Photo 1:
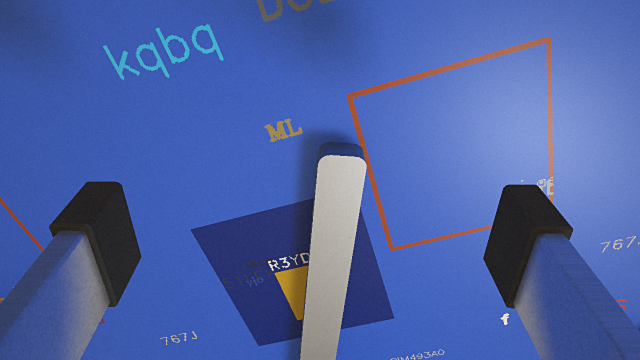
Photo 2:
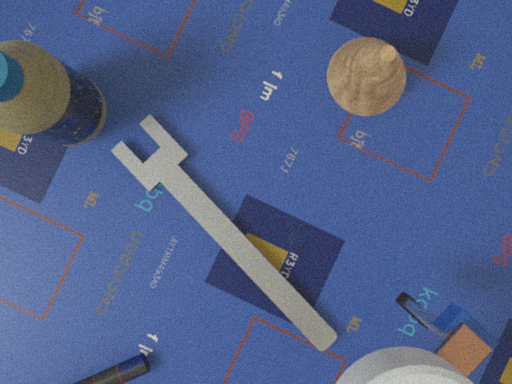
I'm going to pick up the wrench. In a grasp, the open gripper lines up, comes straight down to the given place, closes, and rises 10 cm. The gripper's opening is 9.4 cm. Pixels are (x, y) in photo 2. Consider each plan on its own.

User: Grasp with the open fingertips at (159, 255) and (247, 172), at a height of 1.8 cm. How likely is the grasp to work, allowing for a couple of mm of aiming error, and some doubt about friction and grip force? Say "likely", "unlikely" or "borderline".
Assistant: unlikely

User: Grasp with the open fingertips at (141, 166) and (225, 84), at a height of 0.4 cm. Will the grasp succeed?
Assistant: No

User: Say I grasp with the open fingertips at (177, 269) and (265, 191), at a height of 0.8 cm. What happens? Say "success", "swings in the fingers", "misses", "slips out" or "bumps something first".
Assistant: success

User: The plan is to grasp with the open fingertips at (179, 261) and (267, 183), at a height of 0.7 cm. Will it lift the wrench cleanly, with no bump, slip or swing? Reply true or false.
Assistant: true

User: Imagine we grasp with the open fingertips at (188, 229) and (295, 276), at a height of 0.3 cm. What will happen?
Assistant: A finger hits the wrench on the way in.

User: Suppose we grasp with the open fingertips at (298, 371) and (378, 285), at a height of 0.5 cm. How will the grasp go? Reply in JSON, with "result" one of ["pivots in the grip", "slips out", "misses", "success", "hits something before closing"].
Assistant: {"result": "pivots in the grip"}
